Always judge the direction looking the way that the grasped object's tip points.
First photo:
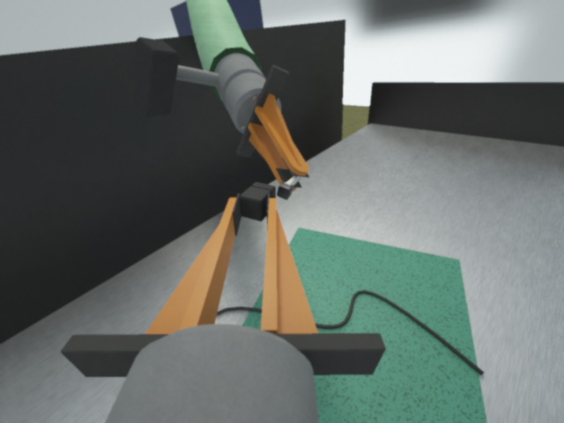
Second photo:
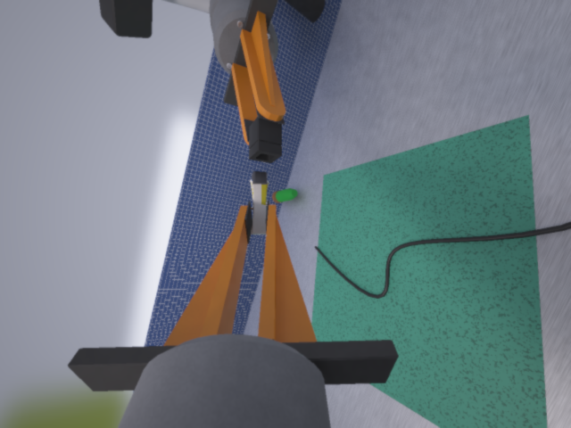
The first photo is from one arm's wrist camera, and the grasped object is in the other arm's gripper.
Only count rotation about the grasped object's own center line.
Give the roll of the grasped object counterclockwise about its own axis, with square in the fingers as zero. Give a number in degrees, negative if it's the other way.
-15
